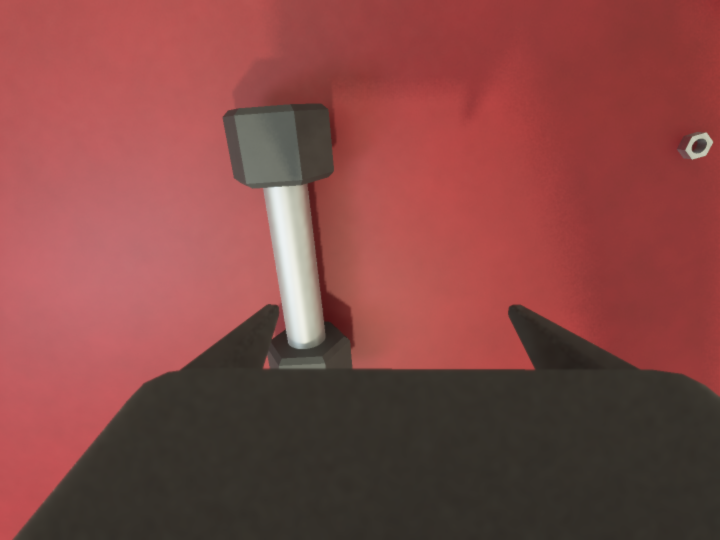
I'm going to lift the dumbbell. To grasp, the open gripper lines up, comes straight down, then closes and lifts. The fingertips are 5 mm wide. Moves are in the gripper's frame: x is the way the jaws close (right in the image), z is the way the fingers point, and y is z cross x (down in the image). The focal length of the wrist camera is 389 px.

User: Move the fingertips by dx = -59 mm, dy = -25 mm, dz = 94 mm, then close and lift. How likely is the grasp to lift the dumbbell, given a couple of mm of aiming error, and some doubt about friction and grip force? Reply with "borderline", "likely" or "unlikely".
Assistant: borderline

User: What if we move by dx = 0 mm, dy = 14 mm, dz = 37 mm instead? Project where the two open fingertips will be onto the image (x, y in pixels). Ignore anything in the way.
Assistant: (298, 299) and (476, 299)

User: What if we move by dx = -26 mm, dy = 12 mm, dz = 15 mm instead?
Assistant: (225, 319) and (426, 320)

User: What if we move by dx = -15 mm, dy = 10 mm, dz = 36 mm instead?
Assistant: (263, 292) and (443, 292)

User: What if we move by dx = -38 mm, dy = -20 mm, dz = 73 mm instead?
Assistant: (231, 207) and (390, 207)

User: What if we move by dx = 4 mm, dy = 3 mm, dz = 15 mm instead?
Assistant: (296, 298) and (503, 298)

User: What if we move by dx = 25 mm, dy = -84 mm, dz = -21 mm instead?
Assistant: (339, 21) and (706, 18)

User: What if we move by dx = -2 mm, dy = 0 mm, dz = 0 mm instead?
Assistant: (274, 309) and (503, 310)

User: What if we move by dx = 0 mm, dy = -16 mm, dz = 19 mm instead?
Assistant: (285, 249) and (497, 249)
